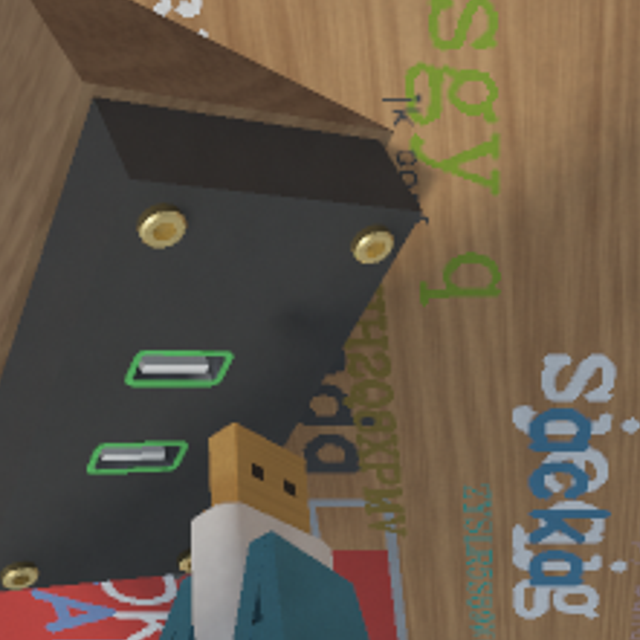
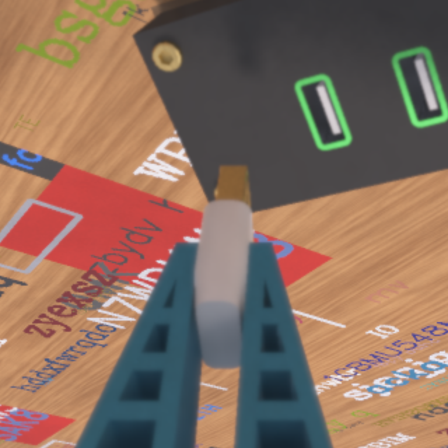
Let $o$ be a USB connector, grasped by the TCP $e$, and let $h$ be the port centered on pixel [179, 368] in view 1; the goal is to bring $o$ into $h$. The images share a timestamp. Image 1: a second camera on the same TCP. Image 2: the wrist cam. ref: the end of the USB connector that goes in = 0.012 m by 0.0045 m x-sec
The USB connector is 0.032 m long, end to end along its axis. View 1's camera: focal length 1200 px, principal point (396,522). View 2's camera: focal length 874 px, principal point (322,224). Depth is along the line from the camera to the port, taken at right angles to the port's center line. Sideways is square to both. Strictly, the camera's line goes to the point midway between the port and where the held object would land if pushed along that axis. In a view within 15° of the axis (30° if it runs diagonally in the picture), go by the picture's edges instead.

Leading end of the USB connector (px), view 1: (257,448)
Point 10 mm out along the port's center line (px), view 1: (203,424)
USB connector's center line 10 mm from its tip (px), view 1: (262,519)
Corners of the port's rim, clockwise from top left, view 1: (142,354), (227,356), (214,381), (131,380)
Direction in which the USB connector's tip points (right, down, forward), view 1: [-0.11, -0.86, 0.50]
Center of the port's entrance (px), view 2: (323,113)
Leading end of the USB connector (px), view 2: (236,192)
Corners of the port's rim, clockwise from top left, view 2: (299,85), (324,79), (347,139), (322,145)
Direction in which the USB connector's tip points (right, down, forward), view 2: [0.00, -0.67, 0.74]
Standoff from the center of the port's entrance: 23 mm
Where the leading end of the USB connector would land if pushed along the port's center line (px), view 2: (273,135)
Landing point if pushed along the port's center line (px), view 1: (195,308)
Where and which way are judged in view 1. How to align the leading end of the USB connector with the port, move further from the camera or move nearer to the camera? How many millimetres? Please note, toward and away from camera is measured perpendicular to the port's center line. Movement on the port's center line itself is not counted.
10 mm further
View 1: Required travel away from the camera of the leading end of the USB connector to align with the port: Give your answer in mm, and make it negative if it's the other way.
10
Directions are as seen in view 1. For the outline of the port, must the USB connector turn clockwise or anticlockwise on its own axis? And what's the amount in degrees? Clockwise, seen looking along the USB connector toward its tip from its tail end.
22° anticlockwise
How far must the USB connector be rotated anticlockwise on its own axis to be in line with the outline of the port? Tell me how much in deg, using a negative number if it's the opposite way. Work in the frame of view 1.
22
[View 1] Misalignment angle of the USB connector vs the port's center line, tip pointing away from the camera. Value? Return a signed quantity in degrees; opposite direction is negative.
3
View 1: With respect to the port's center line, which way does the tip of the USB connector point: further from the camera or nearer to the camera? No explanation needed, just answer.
Further
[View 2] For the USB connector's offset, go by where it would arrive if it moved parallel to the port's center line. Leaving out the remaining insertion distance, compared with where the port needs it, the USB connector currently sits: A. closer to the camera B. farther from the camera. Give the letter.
B
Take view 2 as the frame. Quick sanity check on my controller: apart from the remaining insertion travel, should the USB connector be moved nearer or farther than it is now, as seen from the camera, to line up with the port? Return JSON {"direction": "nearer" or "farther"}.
{"direction": "nearer"}
